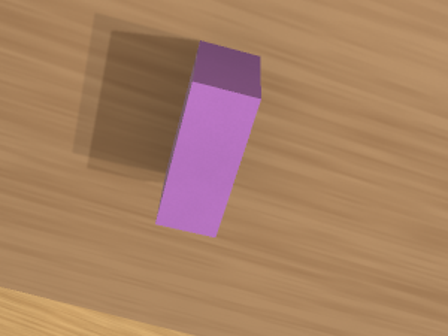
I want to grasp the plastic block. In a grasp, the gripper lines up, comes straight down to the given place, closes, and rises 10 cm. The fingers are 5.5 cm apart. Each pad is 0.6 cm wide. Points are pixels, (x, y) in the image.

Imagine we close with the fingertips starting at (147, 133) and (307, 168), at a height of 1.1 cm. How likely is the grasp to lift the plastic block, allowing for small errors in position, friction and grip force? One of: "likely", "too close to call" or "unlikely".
likely
